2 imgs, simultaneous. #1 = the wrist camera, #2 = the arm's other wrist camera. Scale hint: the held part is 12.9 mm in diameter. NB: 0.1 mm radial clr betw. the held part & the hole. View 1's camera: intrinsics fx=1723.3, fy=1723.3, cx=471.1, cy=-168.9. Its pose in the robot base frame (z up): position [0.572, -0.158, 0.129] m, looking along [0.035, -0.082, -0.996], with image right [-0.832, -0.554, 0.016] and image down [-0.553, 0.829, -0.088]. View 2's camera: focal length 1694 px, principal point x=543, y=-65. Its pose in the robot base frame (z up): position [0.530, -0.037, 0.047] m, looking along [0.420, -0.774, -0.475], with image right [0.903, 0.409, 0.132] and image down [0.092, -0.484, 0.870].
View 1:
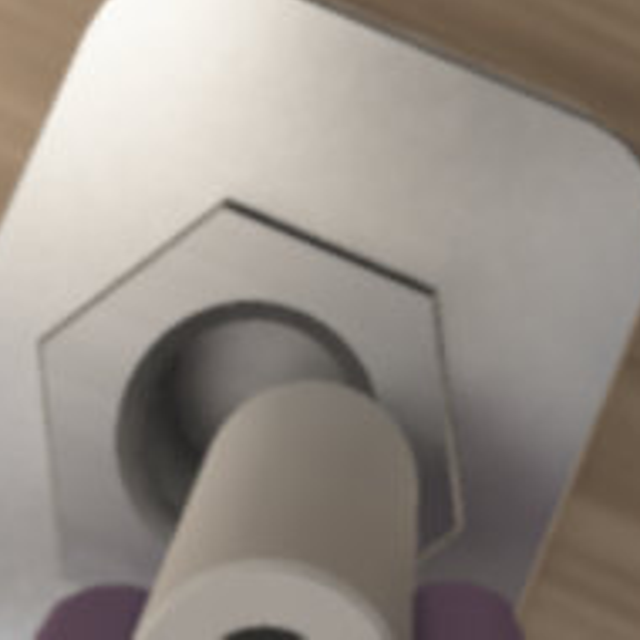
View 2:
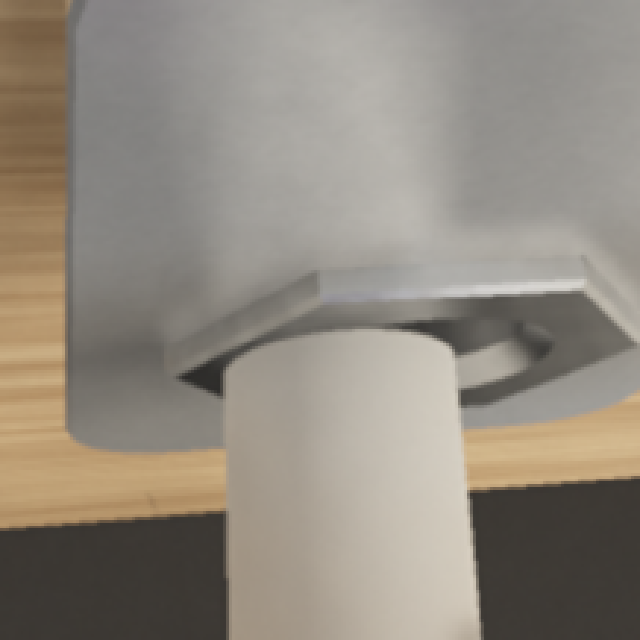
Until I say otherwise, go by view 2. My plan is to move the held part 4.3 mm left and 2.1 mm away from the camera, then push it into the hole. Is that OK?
Not yet. That move goes the wrong way. Tilt the held part's rear end 3° away from the camera, pivoting on its tip. Shift the held part 4.3 mm right and 2.1 mm away from the camera. Then guide it straight in.
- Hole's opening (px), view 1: x=248, y=436
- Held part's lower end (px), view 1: x=310, y=488
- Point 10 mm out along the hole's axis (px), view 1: x=228, y=483
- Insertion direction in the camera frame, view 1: [-0.02, 0.09, 1.00]
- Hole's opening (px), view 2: x=415, y=360
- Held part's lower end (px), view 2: x=339, y=369
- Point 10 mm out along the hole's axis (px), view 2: x=433, y=540
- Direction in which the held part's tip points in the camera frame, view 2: [-0.12, -0.84, 0.52]
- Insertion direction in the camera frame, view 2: [-0.13, -0.87, 0.47]
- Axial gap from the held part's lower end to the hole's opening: 0.5 mm
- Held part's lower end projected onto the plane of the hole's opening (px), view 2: x=339, y=360
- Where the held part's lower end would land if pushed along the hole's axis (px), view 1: x=310, y=486

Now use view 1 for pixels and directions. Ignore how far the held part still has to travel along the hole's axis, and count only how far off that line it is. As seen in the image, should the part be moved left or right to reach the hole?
Left

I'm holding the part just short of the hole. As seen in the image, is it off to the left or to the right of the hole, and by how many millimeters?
To the right, 4.5 mm
